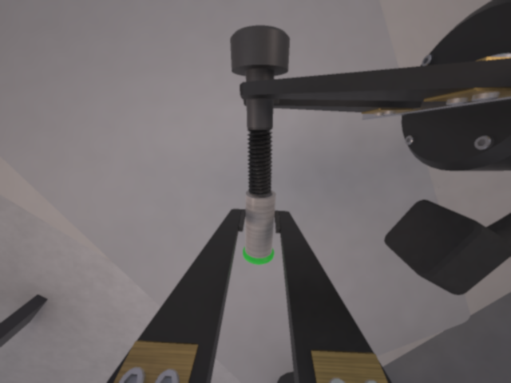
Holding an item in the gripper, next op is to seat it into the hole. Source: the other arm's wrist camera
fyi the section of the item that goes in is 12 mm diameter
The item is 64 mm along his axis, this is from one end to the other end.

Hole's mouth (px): (260, 193)
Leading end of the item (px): (259, 192)
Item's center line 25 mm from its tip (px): (259, 142)
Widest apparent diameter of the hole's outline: 24 px
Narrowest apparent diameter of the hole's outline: 8 px
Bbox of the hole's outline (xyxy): [249, 189, 272, 197]
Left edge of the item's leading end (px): (248, 192)
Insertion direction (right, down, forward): [-0.04, 0.94, 0.34]
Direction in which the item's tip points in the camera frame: [0.00, 0.93, 0.38]
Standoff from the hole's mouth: 4.1 mm
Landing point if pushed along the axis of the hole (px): (259, 199)
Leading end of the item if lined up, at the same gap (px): (261, 186)
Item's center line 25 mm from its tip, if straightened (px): (261, 142)
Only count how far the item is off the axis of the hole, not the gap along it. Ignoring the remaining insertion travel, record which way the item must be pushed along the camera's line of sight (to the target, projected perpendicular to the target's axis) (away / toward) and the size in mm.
Away, 9.2 mm
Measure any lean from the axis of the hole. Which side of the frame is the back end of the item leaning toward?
Left
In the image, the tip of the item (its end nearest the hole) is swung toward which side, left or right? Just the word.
right
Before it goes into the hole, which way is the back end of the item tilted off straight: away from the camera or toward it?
The back end is tilted 2° toward the camera.
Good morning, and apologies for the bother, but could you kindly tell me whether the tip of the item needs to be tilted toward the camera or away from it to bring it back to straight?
Toward
